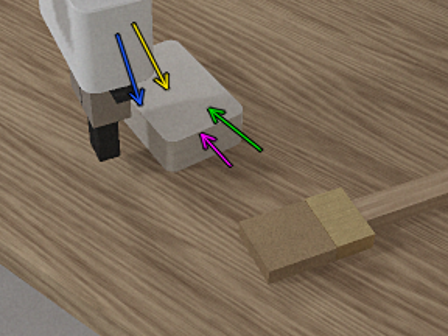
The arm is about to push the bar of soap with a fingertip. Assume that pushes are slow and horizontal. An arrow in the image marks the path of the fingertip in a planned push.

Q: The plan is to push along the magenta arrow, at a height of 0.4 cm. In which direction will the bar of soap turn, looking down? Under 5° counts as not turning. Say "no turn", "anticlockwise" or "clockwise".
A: no turn
